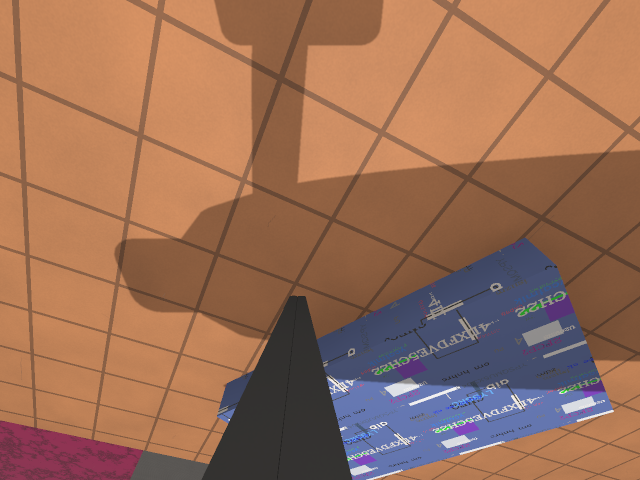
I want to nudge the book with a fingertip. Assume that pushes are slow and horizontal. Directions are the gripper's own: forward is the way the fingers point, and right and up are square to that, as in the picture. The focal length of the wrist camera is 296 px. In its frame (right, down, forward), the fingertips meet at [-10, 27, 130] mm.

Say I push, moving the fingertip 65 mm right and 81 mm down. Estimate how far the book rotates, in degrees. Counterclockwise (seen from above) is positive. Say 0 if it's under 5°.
0
